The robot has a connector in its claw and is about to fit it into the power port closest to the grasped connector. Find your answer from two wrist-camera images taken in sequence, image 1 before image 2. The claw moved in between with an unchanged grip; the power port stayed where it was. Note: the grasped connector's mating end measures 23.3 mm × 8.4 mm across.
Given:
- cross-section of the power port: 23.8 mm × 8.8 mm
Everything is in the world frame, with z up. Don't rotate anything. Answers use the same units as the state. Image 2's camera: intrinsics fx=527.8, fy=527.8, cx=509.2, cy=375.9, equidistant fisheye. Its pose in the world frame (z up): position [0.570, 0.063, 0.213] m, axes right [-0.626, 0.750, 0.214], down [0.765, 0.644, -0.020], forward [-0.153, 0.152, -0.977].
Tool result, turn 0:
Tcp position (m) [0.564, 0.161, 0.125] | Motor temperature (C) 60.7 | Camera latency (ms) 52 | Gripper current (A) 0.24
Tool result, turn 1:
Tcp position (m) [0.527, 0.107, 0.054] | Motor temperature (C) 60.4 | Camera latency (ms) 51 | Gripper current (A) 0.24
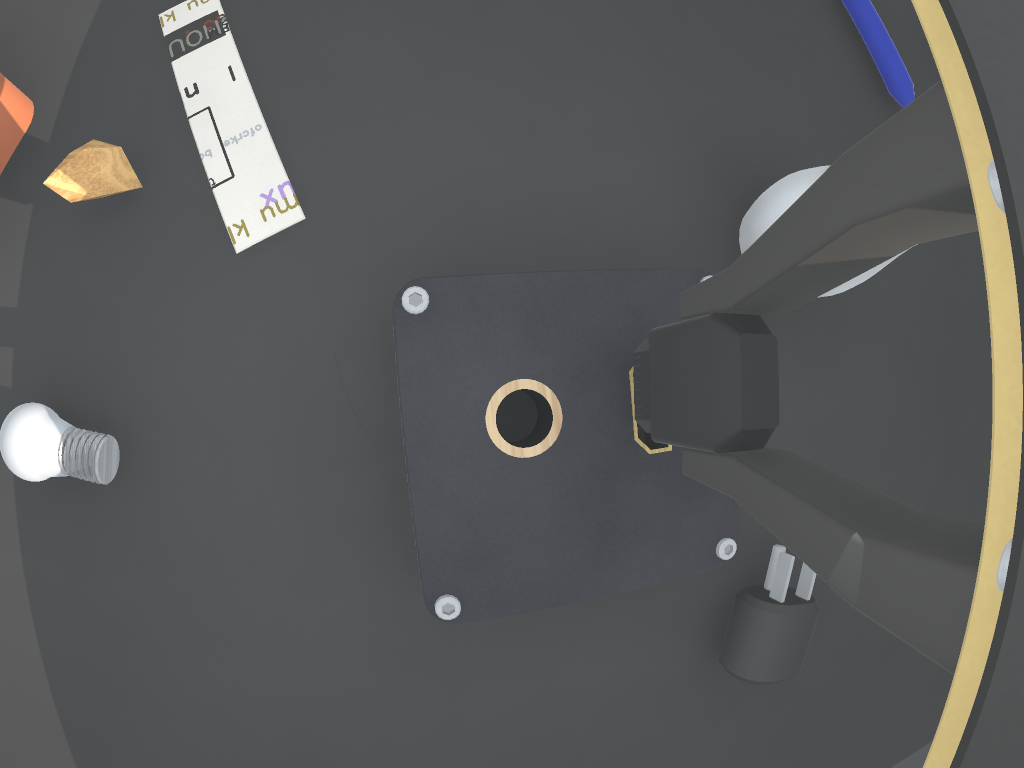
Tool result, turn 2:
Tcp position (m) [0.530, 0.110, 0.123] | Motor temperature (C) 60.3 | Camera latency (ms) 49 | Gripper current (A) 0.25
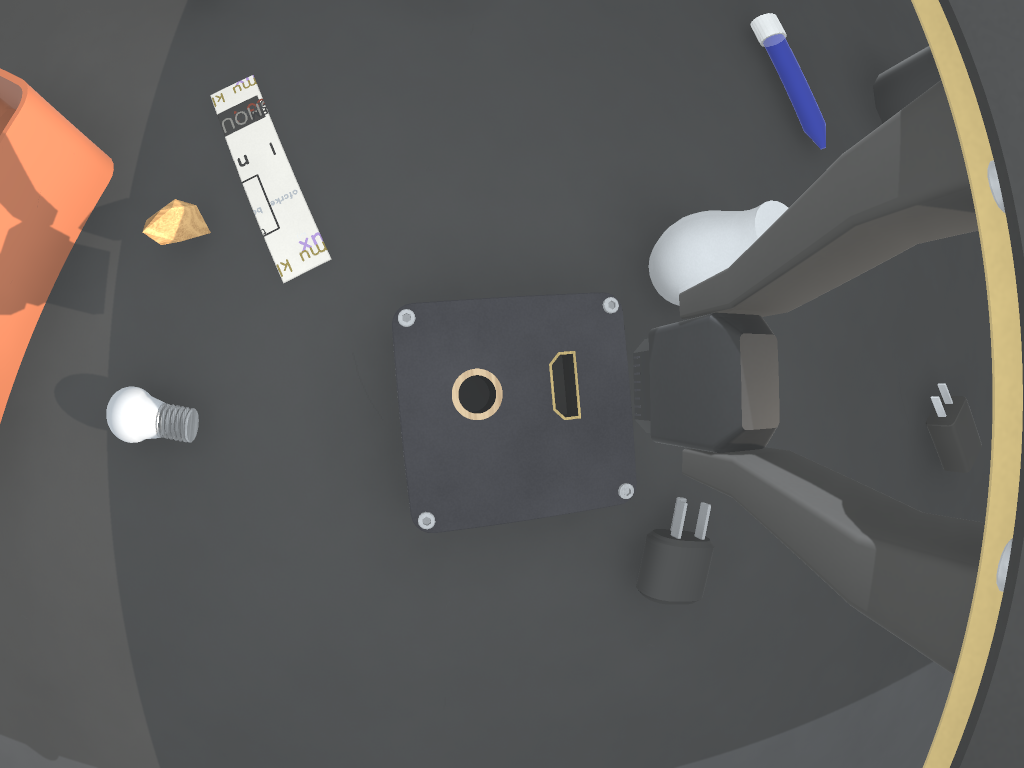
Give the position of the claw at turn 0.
[0.564, 0.161, 0.125]
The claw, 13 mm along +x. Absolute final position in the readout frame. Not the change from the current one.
[0.543, 0.110, 0.123]
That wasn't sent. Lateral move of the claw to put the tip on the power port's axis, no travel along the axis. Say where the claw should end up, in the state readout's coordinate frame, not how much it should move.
[0.529, 0.111, 0.123]
